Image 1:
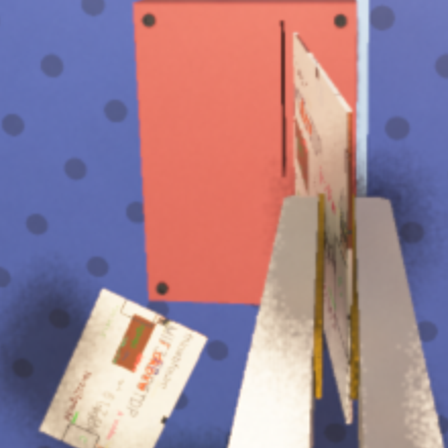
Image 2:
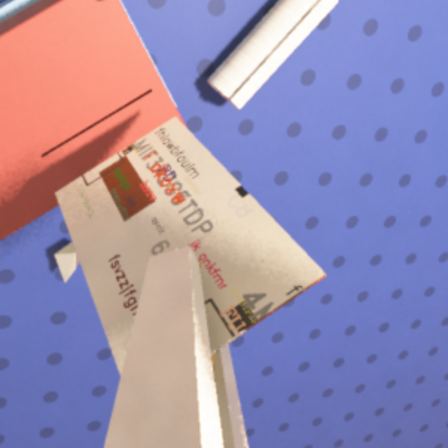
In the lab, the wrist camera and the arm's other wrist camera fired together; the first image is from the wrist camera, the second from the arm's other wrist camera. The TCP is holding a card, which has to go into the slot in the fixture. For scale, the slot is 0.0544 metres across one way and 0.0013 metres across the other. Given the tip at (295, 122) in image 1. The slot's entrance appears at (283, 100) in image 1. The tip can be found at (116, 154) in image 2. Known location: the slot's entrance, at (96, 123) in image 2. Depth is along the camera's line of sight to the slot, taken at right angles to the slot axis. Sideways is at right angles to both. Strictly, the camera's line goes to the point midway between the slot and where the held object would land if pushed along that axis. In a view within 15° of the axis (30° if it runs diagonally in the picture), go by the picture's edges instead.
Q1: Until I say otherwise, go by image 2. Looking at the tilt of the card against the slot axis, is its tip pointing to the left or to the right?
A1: left
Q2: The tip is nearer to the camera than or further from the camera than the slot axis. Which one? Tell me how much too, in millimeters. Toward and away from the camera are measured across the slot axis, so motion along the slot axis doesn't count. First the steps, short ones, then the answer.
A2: Image 2: tip at (116, 154), slot at (96, 123)
Image 1: tip at (295, 122), slot at (283, 100)
Let g be the gap along the axis, d the offset away from image 2's camera, and s the offset to the right in image 2
s ≈ 1.5 mm
In image 2 it looks 14.0 mm out along the axis: 0.37 g + 0.93 d - 0.01 s = 14.0
In image 1 it looks 5.2 mm across the axis (right is positive): 0.99 d - 0.17 s = 5.2
Solving: g = 24.0 mm, d = 5.5 mm
So: further, 5.5 mm
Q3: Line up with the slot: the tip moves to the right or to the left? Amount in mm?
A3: left, 1.5 mm
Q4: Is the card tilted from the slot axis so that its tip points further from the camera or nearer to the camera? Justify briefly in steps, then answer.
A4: If it were straight, the card would be seen about 26° from end-on
It's seen about 36° from end-on
Its tail end leans 36 - 26 = 10° further from the camera, so its tip points nearer to the camera
So: nearer
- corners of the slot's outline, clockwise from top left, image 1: (280, 23), (284, 23), (286, 174), (282, 174)
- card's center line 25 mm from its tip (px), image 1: (305, 149)
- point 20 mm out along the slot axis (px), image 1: (277, 120)
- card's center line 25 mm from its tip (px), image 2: (139, 191)
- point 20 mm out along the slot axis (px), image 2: (105, 140)
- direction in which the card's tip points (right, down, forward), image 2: [-0.36, -0.46, 0.81]
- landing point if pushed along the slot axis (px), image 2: (105, 132)
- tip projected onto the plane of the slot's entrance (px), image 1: (300, 98)
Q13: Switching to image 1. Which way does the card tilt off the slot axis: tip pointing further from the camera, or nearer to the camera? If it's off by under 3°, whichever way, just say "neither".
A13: further
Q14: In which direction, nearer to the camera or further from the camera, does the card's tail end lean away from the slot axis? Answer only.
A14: nearer
